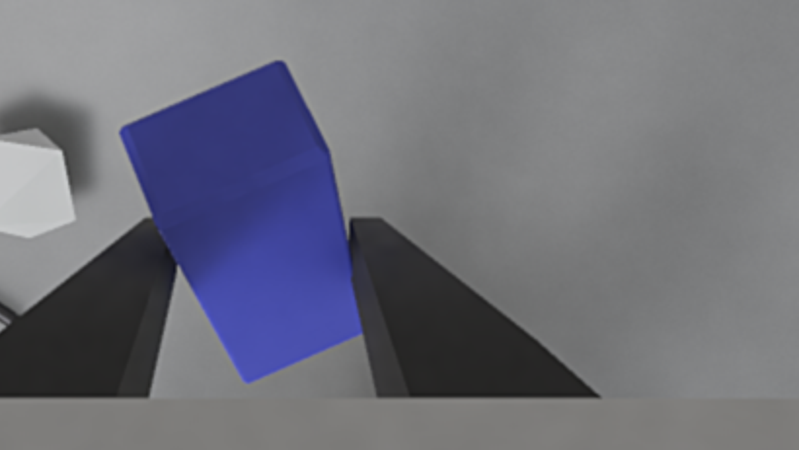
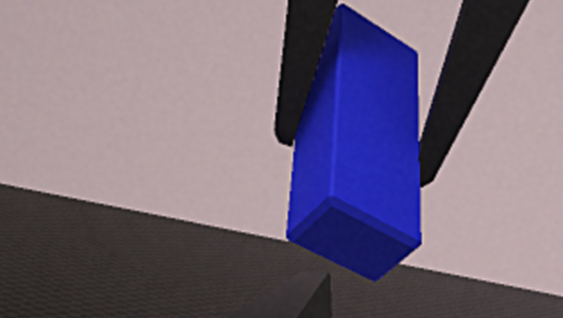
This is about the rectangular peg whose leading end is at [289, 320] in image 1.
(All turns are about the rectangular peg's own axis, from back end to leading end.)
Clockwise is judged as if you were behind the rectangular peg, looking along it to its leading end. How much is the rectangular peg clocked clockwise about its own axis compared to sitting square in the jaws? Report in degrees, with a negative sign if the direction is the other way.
-22
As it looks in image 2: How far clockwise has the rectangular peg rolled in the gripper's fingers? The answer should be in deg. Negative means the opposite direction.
22
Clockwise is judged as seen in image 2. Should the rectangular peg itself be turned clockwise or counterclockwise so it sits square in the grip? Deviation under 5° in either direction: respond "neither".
counterclockwise
